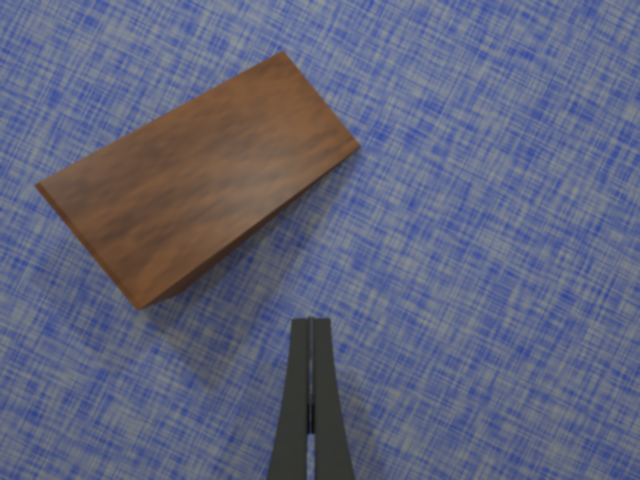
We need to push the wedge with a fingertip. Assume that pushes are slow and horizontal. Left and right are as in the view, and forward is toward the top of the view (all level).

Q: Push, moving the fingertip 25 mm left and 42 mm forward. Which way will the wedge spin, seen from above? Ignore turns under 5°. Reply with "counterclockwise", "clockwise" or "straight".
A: counterclockwise
